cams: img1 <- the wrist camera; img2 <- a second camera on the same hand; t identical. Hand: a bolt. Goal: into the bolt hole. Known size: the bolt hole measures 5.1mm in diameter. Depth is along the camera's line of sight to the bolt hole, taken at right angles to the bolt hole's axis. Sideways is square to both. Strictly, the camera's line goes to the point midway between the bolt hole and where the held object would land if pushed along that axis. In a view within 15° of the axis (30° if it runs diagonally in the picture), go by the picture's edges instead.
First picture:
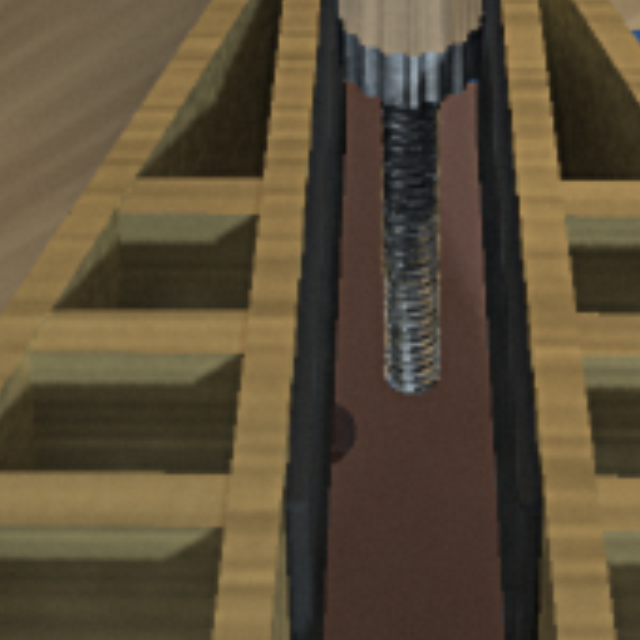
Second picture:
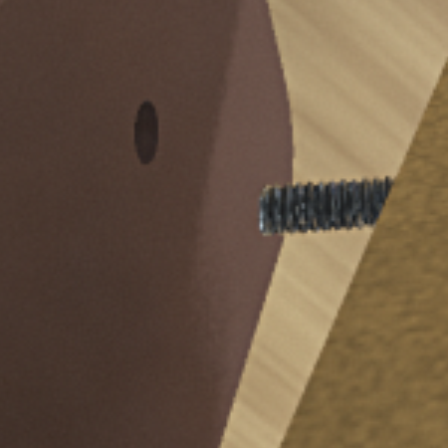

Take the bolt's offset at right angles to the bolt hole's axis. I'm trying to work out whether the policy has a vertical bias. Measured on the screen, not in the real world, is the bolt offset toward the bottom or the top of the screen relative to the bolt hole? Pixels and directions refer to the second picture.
Bottom
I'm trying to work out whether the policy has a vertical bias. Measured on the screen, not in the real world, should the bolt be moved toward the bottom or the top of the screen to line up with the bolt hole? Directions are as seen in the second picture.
Top
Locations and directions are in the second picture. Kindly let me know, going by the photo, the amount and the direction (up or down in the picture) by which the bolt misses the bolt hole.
Down, 7 mm
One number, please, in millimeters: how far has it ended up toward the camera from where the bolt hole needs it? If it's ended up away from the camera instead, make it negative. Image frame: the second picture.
-3 mm
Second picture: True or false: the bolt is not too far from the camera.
False
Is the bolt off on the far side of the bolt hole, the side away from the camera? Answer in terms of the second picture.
Yes
